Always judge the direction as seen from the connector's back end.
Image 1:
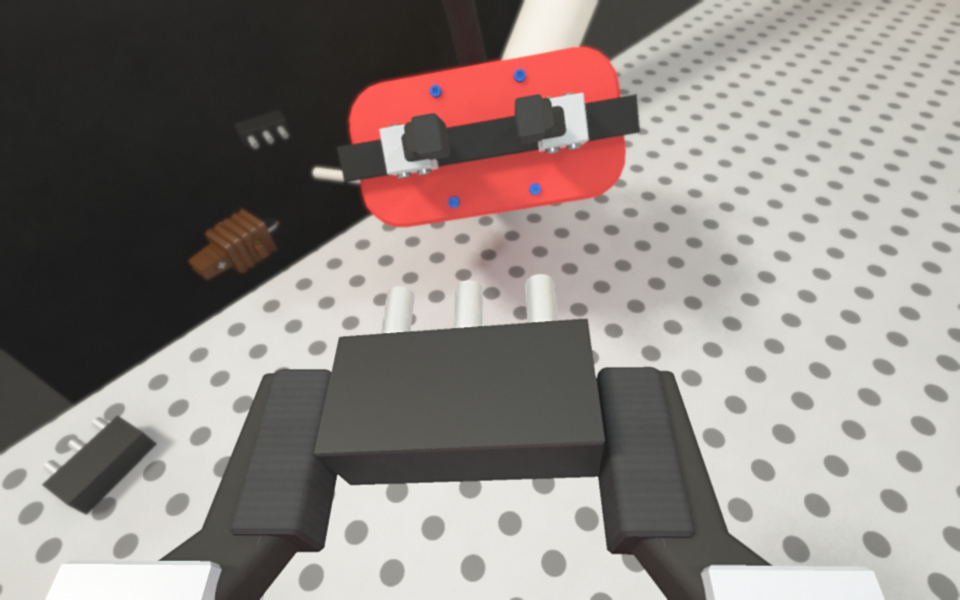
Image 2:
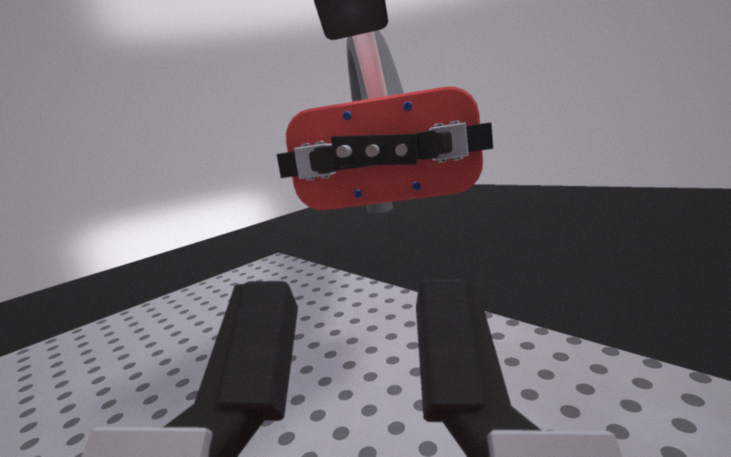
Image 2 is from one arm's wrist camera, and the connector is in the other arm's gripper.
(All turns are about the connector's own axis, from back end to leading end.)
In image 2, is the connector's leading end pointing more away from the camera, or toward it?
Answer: Toward
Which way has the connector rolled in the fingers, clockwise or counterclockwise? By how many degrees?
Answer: Counterclockwise, 6.5°
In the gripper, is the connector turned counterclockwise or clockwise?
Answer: Counterclockwise
